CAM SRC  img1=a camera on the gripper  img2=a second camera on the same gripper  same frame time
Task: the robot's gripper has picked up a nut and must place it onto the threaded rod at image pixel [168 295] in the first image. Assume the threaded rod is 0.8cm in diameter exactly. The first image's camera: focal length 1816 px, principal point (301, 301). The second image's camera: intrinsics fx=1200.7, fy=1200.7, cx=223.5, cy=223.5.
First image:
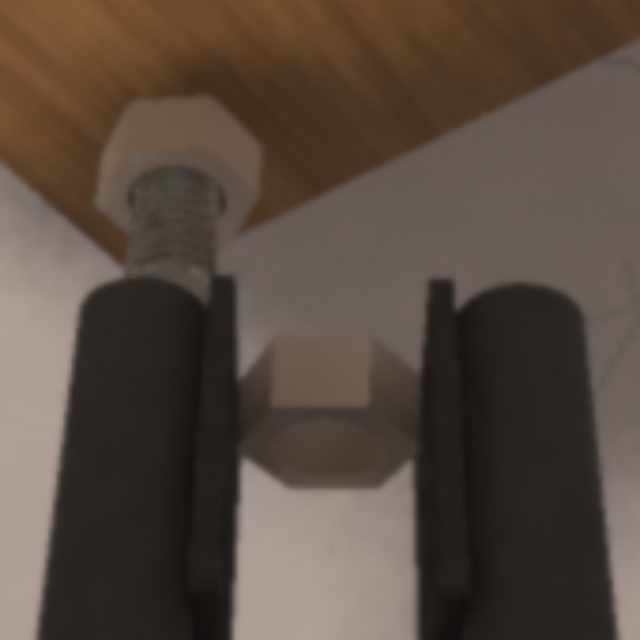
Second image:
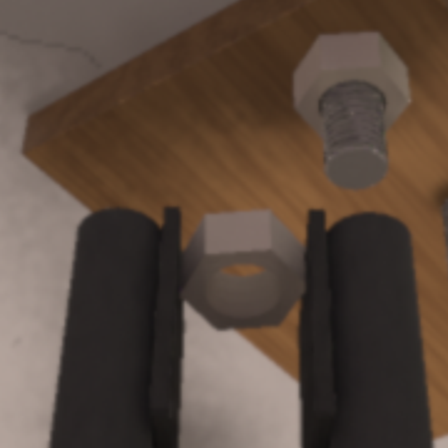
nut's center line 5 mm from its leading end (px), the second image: (242, 280)

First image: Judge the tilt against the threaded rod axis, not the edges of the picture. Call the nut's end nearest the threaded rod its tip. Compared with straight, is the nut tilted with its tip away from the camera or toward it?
It's tilted with its tip toward the camera.

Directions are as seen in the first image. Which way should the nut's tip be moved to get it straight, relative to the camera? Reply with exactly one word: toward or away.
away
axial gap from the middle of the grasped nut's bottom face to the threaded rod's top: 10.7 mm
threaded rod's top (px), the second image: (356, 170)

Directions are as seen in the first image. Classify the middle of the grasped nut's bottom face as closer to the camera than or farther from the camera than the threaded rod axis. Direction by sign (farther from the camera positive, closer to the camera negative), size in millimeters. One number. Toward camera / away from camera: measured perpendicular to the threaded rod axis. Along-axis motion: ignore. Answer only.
-3.4

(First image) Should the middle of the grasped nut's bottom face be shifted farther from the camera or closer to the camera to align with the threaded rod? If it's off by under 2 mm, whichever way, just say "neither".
farther
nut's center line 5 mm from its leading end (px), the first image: (328, 429)
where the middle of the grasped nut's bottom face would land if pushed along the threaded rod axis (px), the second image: (243, 183)
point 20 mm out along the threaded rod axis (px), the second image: (365, 301)

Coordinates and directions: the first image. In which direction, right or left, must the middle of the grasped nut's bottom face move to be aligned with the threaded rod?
left

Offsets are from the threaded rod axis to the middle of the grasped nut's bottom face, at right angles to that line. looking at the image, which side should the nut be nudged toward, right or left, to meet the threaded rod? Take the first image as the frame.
left
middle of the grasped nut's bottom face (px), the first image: (330, 375)
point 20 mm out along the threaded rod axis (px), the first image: (151, 487)
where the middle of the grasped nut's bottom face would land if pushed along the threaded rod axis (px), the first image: (331, 277)
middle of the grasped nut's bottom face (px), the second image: (242, 249)

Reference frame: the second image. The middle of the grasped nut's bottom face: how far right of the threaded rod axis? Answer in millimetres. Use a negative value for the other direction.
-14.0

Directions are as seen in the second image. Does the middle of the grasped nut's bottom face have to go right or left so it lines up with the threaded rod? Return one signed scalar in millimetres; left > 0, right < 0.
-14.0

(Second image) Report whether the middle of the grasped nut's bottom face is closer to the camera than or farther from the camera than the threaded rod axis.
farther

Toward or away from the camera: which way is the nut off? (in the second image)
Away from the camera
